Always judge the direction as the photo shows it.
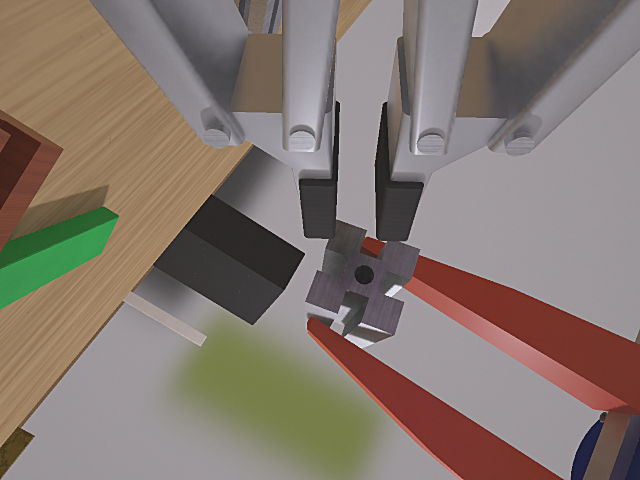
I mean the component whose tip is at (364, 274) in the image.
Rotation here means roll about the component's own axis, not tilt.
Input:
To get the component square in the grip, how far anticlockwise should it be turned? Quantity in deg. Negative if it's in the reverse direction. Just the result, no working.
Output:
-13
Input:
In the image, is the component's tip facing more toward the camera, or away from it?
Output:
Toward
